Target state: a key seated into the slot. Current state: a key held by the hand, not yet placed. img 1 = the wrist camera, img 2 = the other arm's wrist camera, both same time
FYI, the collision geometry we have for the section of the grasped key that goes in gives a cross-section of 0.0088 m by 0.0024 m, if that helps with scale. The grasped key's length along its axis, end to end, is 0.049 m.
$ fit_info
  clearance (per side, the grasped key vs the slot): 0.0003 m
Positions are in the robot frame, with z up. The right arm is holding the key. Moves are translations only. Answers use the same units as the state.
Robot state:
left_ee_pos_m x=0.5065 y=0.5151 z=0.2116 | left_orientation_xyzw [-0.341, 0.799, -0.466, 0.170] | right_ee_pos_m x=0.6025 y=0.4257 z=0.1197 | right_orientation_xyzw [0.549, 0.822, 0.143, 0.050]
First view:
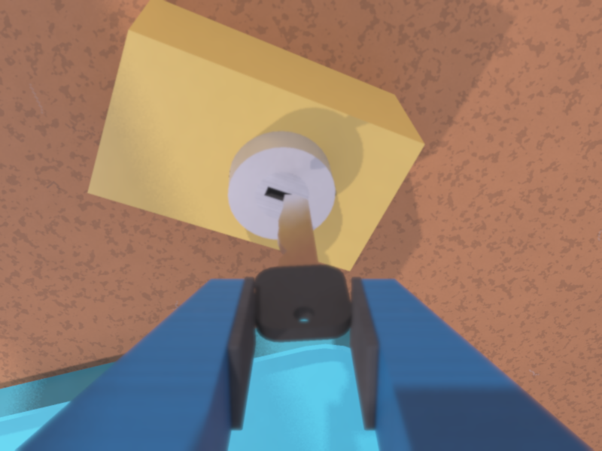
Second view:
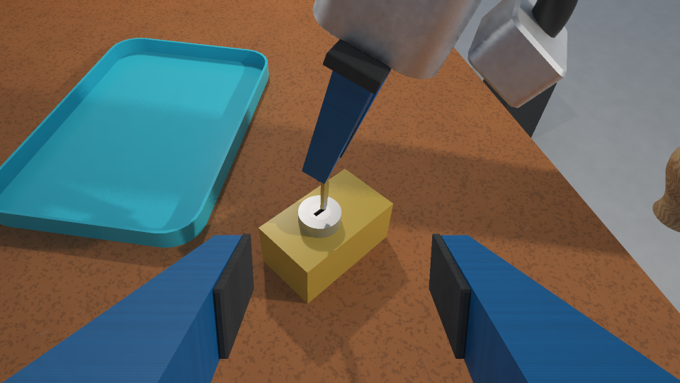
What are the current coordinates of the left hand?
x=0.5065 y=0.5151 z=0.2116

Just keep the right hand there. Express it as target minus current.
x=0.0000 y=0.0000 z=0.0000

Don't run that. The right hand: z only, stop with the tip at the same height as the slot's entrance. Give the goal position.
x=0.6025 y=0.4257 z=0.1116
